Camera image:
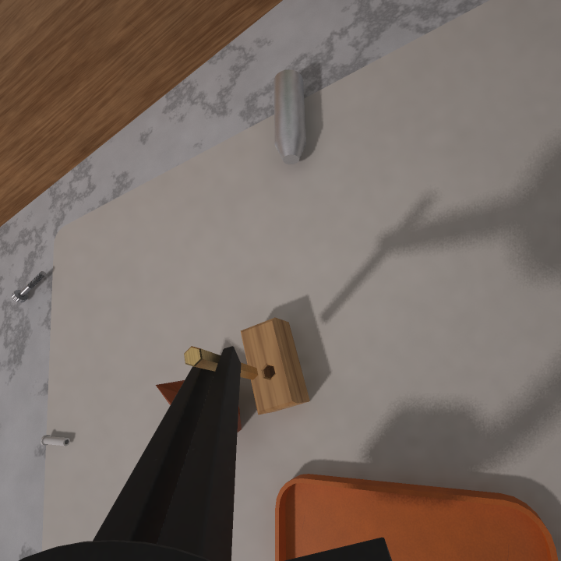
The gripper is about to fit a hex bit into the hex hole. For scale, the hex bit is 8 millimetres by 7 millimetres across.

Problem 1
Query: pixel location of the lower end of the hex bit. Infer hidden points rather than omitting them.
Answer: (252, 373)

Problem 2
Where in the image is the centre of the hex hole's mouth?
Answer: (268, 371)

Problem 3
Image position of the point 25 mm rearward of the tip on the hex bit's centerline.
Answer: (238, 369)

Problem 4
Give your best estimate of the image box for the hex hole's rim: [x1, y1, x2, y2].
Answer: [262, 365, 274, 378]

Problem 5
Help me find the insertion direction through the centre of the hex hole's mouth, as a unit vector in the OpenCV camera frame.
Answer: [0.41, 0.25, 0.88]

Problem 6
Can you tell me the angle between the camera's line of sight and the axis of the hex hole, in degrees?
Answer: 27

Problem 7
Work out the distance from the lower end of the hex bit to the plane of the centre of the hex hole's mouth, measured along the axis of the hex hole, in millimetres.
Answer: 20.3

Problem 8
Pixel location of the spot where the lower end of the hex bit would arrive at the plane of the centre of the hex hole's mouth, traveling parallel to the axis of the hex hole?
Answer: (267, 373)

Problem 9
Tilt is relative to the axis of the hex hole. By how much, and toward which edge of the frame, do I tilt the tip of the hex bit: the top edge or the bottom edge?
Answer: 4° toward the top edge

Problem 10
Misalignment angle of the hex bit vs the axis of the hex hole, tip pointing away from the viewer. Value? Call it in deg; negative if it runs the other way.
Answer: 13

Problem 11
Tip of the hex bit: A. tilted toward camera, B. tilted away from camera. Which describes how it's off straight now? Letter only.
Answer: B
